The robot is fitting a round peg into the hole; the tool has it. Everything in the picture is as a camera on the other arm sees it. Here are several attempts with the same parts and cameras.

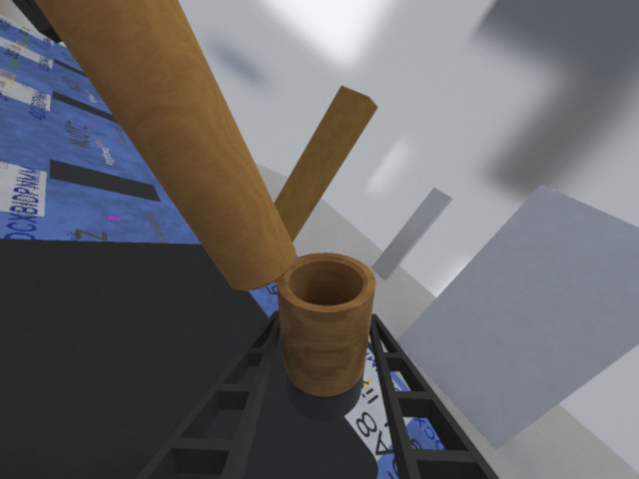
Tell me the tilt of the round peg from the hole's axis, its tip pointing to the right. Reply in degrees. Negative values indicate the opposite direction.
20
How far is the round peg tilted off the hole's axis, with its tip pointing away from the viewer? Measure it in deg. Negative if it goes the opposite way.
1
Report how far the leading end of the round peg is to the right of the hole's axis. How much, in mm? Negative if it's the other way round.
-23.8
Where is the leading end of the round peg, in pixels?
[264, 268]
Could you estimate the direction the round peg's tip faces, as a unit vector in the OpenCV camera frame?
[0.33, 0.81, 0.48]

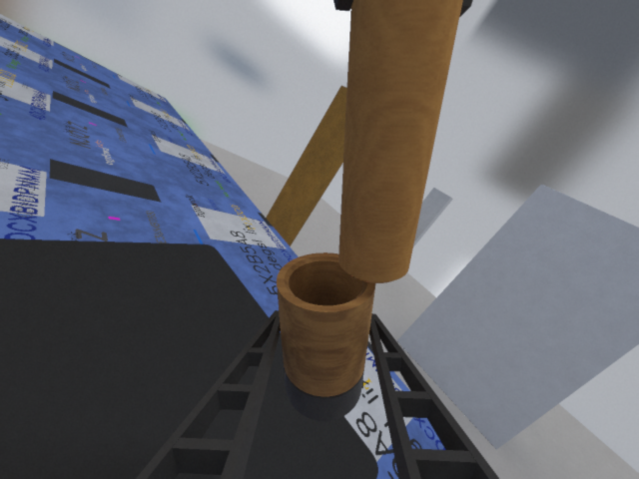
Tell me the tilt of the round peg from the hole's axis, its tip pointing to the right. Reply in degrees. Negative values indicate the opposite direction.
0
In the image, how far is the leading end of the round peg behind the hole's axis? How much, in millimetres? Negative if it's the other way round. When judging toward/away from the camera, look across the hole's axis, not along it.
5.3
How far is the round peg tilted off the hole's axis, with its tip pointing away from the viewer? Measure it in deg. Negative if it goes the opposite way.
0
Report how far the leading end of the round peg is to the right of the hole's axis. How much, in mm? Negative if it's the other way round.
18.3
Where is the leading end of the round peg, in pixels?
[372, 265]
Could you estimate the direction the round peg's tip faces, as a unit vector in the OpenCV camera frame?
[-0.01, 0.89, 0.46]
